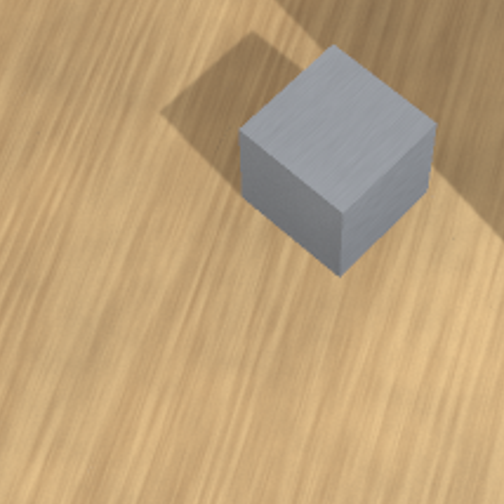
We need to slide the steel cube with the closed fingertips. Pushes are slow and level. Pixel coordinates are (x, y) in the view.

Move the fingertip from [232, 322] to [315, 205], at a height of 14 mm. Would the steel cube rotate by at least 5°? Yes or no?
No
